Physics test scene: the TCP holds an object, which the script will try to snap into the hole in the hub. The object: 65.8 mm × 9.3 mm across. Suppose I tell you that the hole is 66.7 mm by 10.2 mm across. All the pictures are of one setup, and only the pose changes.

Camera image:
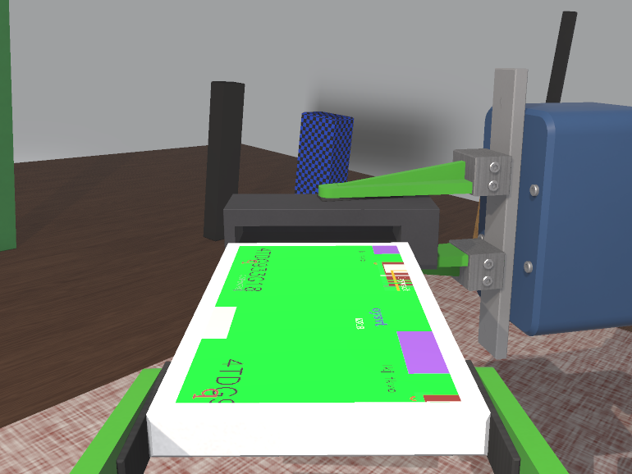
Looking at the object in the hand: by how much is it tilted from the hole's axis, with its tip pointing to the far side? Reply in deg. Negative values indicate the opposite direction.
0
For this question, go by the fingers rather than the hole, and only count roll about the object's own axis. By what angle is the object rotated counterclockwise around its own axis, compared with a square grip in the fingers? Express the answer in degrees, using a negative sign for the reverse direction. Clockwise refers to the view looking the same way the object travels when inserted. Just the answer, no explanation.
0
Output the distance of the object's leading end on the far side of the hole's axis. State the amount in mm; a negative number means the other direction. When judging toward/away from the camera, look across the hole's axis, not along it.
0.0
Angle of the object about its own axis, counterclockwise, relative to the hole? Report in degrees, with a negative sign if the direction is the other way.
0
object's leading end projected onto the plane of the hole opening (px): (318,238)
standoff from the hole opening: 20.8 mm

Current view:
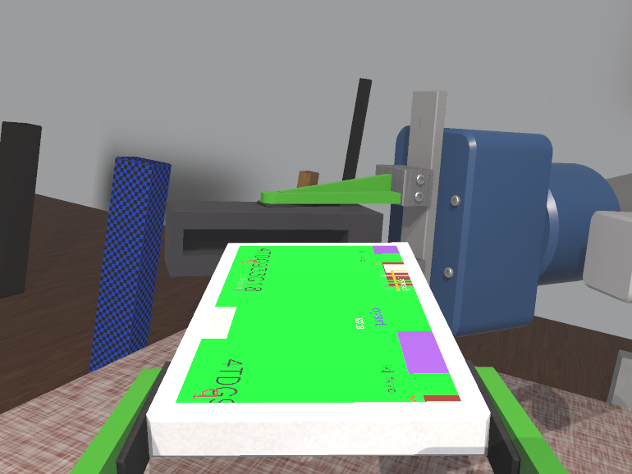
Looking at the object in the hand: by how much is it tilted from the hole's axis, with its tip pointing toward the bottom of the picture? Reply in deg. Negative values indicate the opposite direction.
-4
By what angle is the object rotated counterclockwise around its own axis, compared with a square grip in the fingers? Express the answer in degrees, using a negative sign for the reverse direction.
0
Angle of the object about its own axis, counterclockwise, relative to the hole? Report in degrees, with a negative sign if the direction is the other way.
5
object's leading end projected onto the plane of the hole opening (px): (301,242)
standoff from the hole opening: 21.7 mm
